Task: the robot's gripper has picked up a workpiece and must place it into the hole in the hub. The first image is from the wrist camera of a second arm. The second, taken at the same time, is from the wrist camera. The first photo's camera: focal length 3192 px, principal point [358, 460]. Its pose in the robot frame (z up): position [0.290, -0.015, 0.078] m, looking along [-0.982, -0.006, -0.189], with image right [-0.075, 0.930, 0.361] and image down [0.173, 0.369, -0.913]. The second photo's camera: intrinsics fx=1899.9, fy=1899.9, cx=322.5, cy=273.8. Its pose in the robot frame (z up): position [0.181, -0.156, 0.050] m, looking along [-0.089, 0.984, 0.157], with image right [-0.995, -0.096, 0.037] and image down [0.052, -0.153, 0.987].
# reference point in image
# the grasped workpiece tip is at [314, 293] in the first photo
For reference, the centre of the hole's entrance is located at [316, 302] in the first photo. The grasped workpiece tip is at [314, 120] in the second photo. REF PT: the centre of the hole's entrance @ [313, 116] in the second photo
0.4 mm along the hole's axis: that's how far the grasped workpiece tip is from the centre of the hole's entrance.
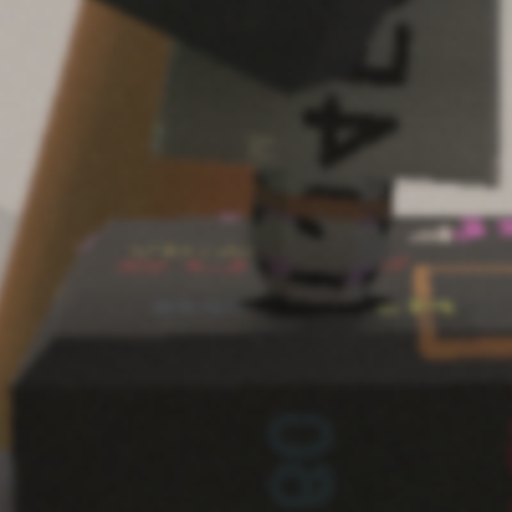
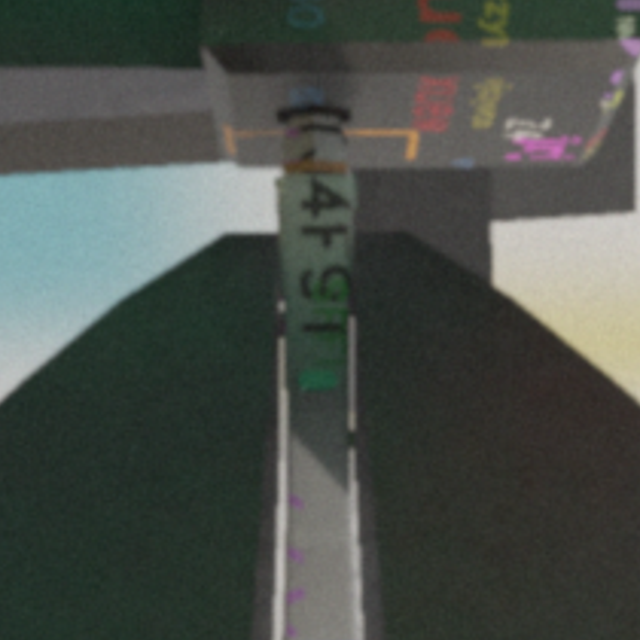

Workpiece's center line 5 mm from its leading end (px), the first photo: [326, 165]
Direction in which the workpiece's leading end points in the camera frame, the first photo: [-0.10, 0.97, 0.23]
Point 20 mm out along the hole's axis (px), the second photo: [316, 390]
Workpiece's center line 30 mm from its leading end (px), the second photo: [319, 540]
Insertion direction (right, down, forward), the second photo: [-0.01, -0.97, 0.22]
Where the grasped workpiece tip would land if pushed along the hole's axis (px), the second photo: [314, 116]
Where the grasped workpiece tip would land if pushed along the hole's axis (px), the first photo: [314, 302]

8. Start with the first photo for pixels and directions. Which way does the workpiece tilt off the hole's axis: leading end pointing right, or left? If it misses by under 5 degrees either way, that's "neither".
Left

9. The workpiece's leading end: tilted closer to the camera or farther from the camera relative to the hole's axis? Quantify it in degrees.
0 degrees
